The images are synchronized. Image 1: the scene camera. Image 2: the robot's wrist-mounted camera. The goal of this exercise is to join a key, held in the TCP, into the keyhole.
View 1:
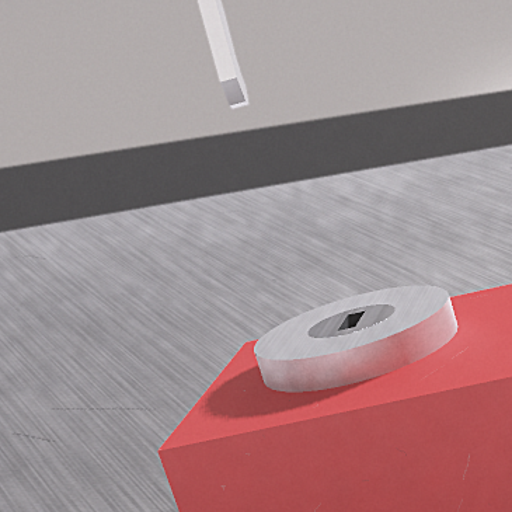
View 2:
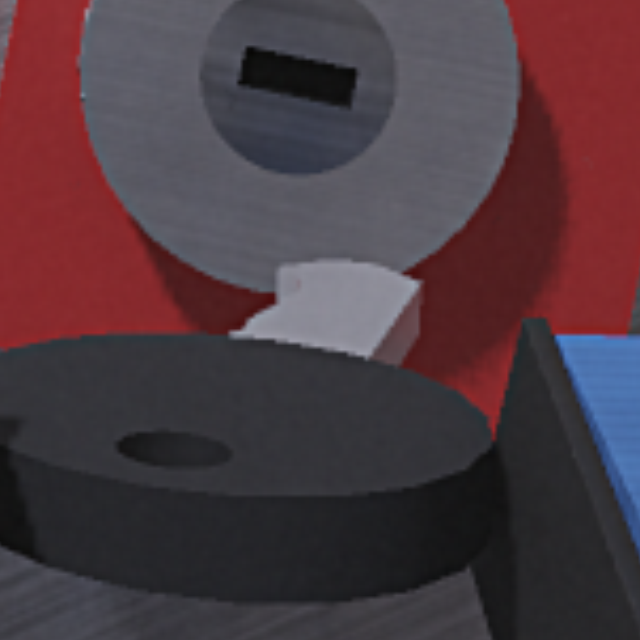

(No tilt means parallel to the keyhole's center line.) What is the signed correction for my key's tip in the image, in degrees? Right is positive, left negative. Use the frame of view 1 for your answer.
1.8°
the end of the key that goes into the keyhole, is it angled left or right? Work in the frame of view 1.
left
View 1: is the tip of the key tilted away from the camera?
no
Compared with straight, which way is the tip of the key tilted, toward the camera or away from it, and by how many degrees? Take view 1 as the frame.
Toward the camera, 18.5°
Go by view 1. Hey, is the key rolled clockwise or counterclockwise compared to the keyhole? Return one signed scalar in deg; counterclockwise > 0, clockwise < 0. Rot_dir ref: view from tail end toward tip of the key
9.8
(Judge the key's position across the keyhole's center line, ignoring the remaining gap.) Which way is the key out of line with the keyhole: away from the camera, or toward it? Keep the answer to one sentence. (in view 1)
It is out of line away from the camera.
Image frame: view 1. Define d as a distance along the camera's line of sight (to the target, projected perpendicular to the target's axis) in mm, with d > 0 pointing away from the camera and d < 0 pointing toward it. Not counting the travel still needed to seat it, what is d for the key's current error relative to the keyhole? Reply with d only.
2.0
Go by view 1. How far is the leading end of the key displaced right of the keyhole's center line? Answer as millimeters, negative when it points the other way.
-6.3
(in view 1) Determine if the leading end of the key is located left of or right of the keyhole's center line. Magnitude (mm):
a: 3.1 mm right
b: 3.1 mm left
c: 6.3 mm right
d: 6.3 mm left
d
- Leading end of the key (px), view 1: (239, 105)
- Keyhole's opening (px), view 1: (351, 321)
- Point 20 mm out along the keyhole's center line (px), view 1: (312, 193)
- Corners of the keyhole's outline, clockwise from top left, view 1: (347, 315), (365, 311), (355, 327), (337, 331)
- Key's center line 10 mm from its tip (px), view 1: (220, 37)
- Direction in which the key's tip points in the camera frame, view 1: [0.26, 0.96, 0.02]
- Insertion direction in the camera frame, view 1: [0.24, 0.91, 0.33]
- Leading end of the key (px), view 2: (353, 285)
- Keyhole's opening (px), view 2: (298, 77)
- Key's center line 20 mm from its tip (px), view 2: (268, 386)
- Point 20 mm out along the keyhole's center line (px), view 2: (339, 118)
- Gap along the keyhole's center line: 34.7 mm
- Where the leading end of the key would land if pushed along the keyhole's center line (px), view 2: (277, 170)
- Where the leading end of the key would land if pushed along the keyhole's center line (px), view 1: (310, 330)
